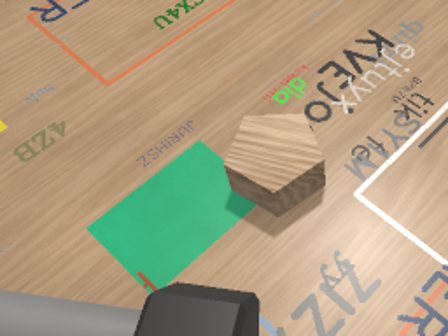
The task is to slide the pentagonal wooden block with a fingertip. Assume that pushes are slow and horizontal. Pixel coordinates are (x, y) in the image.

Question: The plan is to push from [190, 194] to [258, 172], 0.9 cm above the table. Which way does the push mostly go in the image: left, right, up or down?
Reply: right

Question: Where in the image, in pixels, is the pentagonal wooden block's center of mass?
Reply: [276, 161]

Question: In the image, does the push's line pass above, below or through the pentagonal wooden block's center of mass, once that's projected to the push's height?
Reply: Through it

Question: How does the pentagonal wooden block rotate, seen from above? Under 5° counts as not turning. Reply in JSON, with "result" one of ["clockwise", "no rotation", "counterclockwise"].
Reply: {"result": "no rotation"}
